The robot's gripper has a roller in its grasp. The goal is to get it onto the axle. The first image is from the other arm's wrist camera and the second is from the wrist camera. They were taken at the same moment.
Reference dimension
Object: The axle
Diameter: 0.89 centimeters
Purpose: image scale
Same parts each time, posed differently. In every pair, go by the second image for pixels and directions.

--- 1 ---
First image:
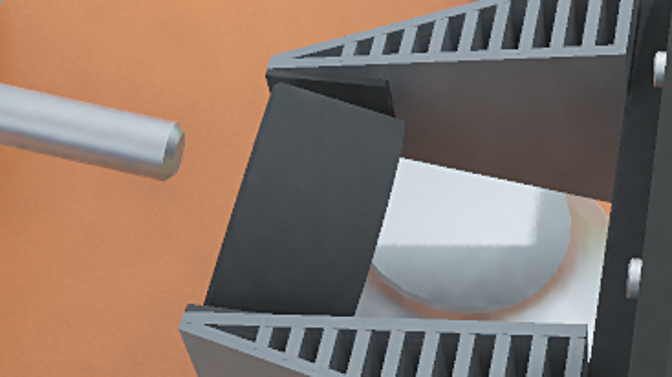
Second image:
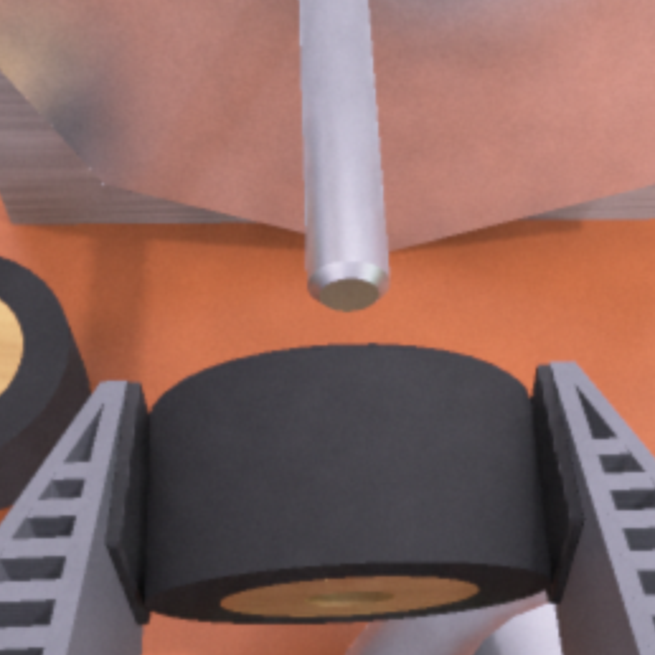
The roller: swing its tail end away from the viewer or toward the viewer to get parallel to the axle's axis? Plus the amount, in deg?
Toward, 9 degrees

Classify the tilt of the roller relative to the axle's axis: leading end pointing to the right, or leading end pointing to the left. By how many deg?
0 degrees

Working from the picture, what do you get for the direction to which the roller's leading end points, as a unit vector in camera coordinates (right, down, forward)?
[-0.06, -0.93, 0.36]

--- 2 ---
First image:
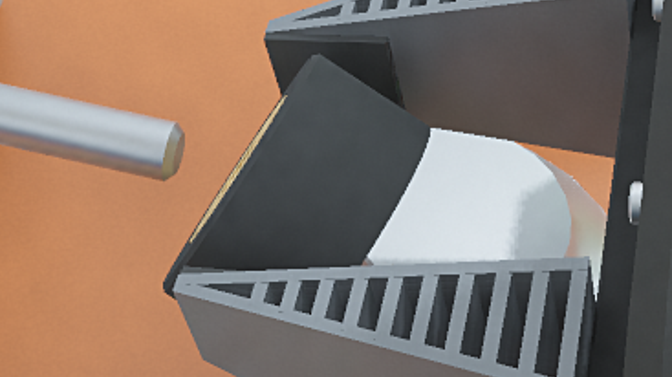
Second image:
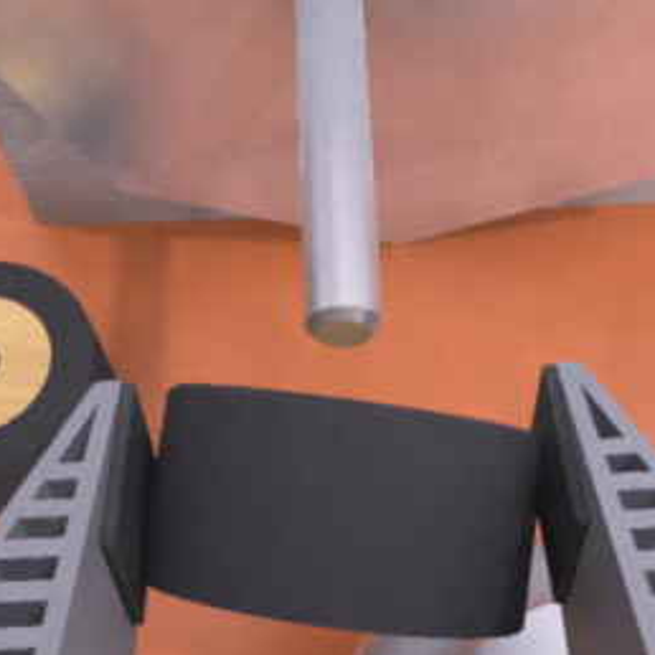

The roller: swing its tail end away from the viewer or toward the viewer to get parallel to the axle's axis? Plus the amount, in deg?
Toward, 21 degrees

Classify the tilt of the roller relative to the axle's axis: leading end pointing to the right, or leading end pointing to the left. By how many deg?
Right, 11 degrees

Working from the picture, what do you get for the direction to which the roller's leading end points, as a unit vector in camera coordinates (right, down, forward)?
[0.14, -0.99, 0.11]

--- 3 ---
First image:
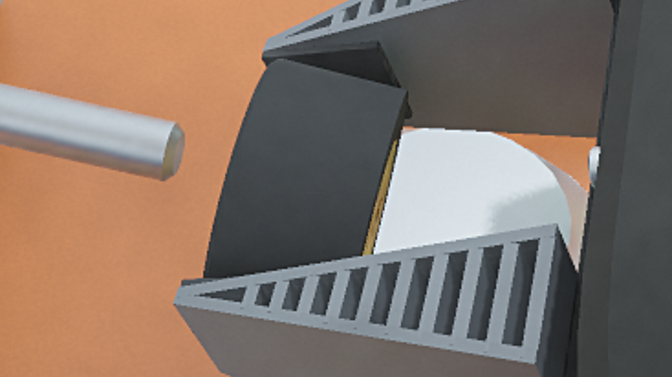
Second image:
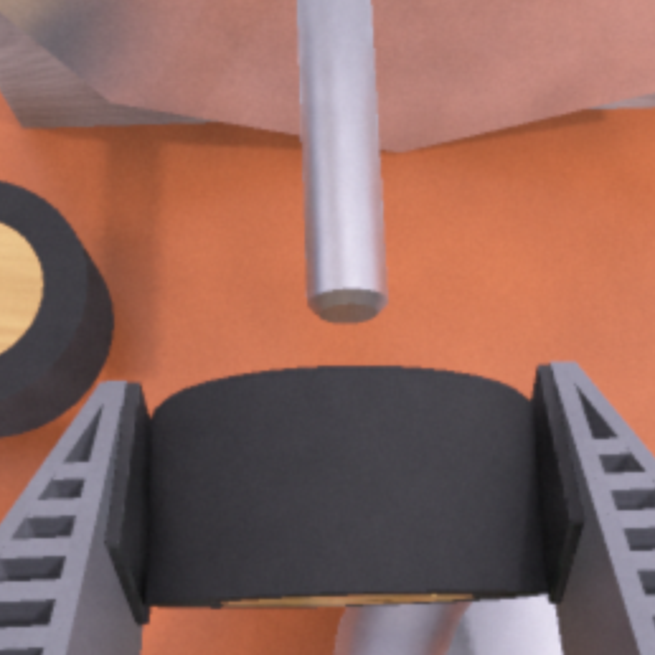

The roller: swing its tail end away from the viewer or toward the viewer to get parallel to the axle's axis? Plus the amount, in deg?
Toward, 2 degrees

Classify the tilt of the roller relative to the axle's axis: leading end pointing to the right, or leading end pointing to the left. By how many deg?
Right, 1 degree

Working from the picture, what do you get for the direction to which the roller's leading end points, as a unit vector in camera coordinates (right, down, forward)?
[-0.03, -0.96, 0.26]

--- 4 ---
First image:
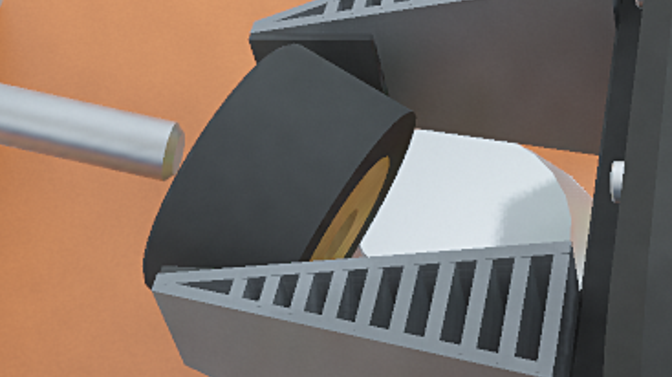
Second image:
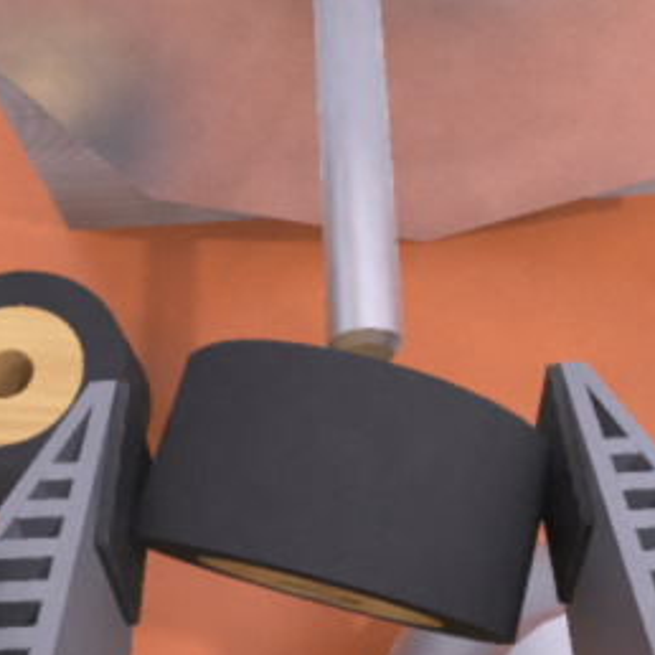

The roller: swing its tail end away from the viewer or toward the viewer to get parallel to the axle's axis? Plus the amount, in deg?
Toward, 7 degrees

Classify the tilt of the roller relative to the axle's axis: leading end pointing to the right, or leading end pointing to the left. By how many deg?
Right, 18 degrees

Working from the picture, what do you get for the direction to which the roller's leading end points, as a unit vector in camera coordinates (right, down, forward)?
[0.25, -0.92, 0.29]
